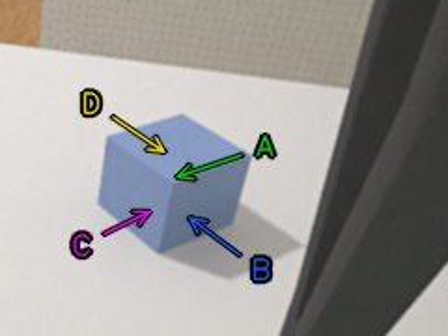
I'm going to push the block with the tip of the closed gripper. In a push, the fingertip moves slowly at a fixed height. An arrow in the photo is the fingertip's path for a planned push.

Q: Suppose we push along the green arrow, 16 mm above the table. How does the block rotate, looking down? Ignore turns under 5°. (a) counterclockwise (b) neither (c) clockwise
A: a
